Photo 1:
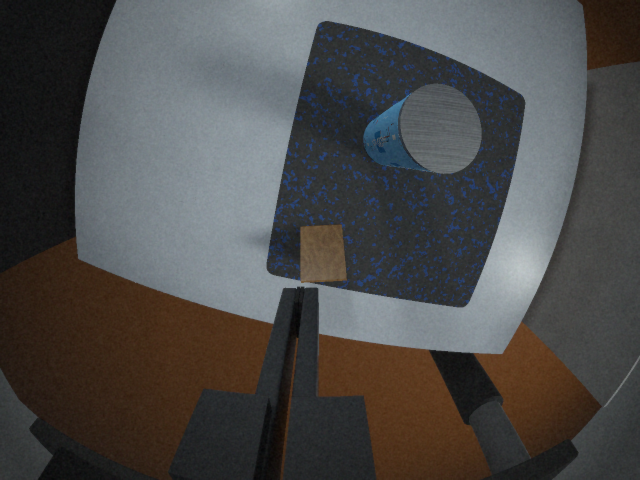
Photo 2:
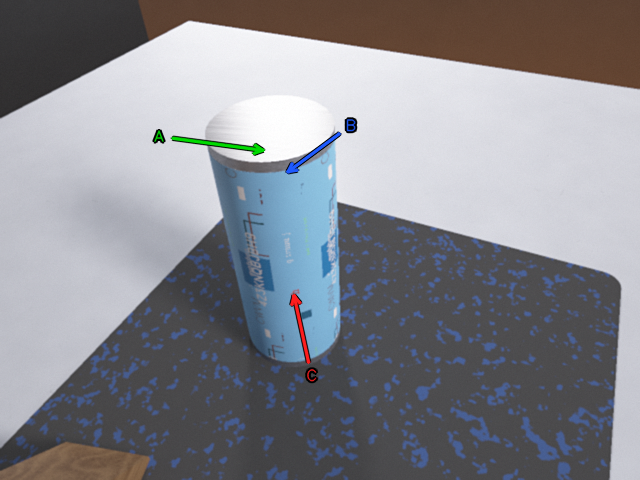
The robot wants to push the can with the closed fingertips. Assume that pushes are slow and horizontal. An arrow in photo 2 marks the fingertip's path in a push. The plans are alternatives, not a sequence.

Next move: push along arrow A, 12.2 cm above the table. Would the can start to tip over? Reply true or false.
true

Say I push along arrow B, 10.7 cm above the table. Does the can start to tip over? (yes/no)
yes
